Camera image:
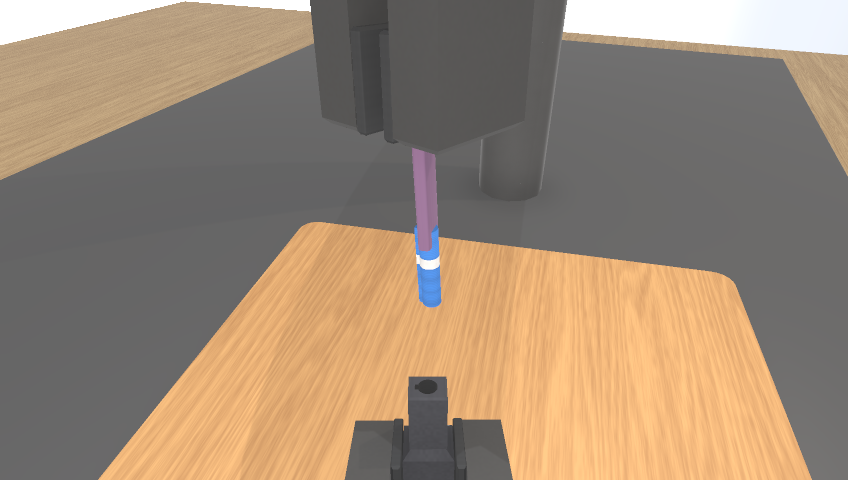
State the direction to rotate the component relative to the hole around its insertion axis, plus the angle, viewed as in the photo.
counterclockwise, 18.3°
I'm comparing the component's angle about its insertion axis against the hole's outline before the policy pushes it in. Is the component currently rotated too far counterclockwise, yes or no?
No.
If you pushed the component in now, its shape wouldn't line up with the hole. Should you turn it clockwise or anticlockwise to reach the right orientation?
Turn it anticlockwise.
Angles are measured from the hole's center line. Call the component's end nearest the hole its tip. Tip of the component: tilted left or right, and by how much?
Right by 2.3°
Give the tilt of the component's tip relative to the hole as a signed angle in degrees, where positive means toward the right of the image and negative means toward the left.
+2.3°
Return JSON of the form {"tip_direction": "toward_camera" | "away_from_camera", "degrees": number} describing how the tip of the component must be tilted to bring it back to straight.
{"tip_direction": "toward_camera", "degrees": 2.7}
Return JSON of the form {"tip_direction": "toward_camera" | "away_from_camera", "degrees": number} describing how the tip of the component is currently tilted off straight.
{"tip_direction": "away_from_camera", "degrees": 2.7}
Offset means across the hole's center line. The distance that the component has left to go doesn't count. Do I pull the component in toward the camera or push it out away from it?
Pull it in toward the camera, 3.6 mm.
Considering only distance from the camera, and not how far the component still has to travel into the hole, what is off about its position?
It is too far from the camera
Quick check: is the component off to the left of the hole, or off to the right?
It's off to the right.
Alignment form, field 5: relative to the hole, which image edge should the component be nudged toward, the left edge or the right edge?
Left edge
